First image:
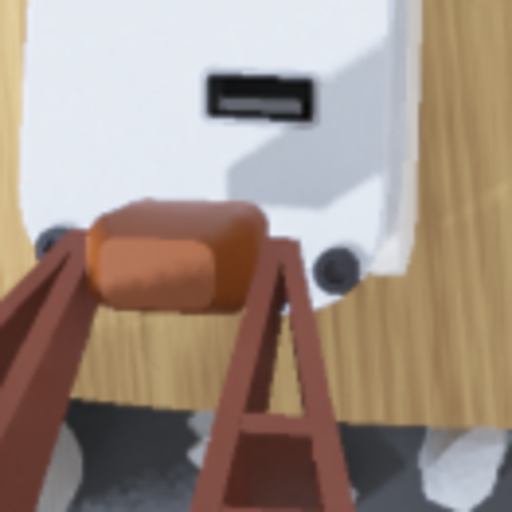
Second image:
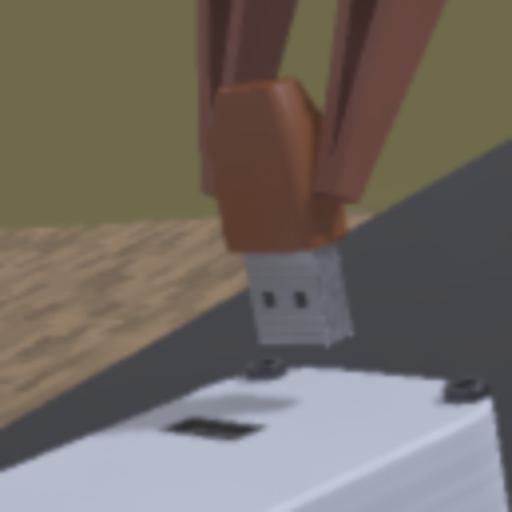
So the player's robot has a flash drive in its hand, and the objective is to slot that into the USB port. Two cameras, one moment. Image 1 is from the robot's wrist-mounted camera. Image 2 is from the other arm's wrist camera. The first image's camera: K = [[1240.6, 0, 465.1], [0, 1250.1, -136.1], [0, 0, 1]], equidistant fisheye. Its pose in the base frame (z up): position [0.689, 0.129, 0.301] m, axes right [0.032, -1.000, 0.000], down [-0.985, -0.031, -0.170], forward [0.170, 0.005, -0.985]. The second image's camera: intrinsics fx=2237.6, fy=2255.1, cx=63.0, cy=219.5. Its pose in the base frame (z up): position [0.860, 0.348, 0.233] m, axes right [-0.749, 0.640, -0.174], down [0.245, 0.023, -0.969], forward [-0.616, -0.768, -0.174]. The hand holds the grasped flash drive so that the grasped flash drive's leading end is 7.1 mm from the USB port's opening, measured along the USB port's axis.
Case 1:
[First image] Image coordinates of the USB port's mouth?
(259, 97)
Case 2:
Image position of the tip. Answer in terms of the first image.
(214, 229)
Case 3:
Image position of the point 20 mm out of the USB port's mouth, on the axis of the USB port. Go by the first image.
(226, 100)
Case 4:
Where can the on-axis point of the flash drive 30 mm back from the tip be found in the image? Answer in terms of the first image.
(160, 270)
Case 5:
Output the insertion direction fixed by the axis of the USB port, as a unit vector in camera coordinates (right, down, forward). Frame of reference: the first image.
[0.00, 0.17, 0.99]
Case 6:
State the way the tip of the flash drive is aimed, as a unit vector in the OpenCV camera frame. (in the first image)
[-0.04, 0.17, 0.98]
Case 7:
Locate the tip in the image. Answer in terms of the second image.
(306, 339)
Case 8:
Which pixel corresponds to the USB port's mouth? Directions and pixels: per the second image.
(212, 428)
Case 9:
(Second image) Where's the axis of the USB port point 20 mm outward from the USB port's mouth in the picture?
(185, 268)
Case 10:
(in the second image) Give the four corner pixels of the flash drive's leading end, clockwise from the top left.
(258, 344), (282, 334), (354, 335), (330, 345)
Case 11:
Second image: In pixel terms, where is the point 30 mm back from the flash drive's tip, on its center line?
(259, 100)
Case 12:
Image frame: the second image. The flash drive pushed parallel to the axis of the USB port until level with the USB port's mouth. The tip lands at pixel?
(315, 395)
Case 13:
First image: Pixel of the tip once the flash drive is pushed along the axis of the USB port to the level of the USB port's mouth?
(226, 222)
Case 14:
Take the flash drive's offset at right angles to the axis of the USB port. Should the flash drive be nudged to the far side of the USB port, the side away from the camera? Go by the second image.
No
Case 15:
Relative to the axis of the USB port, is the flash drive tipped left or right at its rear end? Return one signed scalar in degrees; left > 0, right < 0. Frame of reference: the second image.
2
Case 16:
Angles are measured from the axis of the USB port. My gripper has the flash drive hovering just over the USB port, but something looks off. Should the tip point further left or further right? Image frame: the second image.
Further left.
